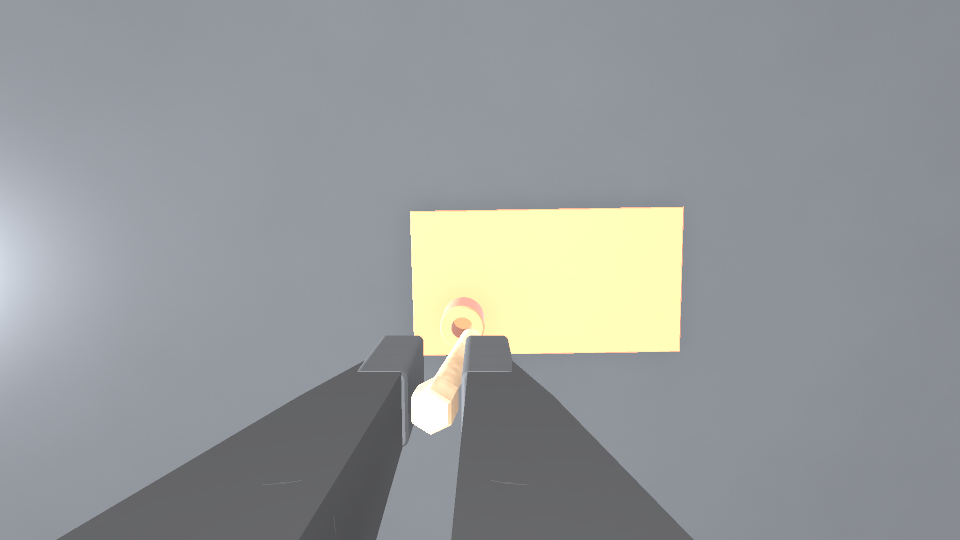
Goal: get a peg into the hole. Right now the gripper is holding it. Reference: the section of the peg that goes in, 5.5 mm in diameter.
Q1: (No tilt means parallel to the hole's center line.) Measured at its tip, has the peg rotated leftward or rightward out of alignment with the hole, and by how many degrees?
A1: Rightward, 9°
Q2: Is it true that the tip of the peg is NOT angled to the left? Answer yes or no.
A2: yes
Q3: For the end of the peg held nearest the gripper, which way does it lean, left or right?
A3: left
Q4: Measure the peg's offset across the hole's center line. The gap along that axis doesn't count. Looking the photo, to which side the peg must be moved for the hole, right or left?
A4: Left
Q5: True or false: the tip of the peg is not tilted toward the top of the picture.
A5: False
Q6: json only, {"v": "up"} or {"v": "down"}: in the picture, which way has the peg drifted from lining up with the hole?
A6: {"v": "down"}
